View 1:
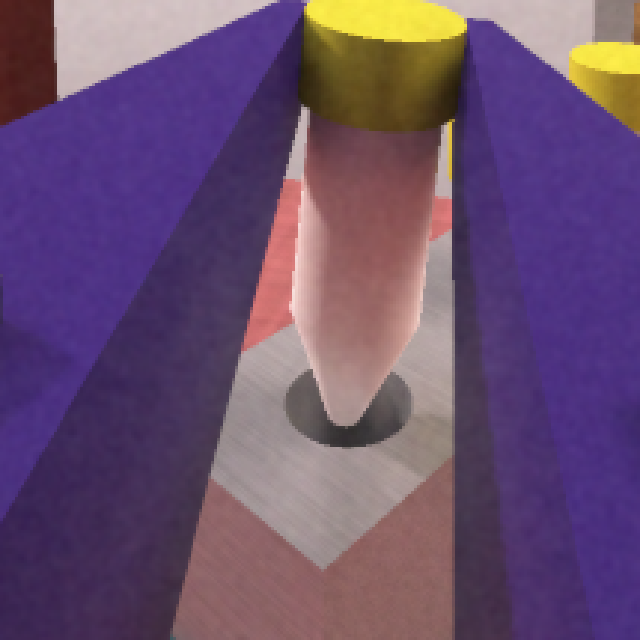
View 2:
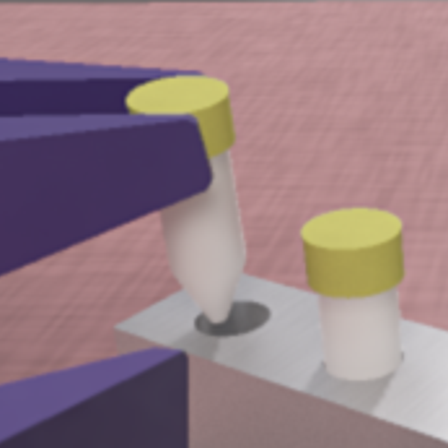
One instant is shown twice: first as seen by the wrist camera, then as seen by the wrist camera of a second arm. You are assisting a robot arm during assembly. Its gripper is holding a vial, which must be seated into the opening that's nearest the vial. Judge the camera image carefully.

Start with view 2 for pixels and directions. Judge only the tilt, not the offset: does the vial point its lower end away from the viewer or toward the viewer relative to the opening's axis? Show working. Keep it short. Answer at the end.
Lower end at (218, 317)
50 mm back along its center line: (186, 139)
If it were straight, that would be at (189, 131)
The difference has a component of 6.0 px toward the viewer
At about 1.32 px/mm, that's 6.0 / 1.32 = 4.5 mm
Its rear end leans asin(4.5 / 50) = 5° that way, so its lower end points away from the viewer
=> Away
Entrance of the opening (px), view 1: (348, 400)
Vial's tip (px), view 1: (344, 415)
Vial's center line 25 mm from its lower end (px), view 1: (360, 258)
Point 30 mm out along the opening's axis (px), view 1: (348, 213)
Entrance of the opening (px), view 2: (232, 318)
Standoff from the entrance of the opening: 0.4 mm
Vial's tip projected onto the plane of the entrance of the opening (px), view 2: (218, 318)
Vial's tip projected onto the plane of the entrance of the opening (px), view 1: (344, 417)
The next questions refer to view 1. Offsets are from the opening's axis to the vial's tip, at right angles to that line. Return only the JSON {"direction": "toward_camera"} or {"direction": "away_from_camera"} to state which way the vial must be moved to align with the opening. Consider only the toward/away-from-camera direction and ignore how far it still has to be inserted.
{"direction": "away_from_camera"}
